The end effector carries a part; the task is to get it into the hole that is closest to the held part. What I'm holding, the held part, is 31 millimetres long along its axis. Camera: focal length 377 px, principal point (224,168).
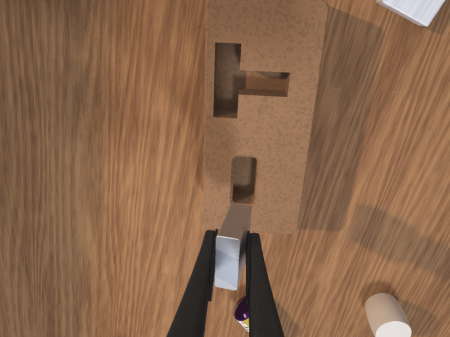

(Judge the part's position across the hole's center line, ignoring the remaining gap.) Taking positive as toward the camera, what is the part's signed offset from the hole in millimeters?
-6.9 mm
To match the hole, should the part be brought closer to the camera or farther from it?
Closer
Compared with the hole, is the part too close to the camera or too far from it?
Too far
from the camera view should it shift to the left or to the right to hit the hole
to the right
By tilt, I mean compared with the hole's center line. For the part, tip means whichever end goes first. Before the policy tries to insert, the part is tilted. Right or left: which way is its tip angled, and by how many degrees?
Right, 10 degrees
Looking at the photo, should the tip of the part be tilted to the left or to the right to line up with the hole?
To the left.
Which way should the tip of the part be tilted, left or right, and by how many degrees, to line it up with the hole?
Left, 10 degrees
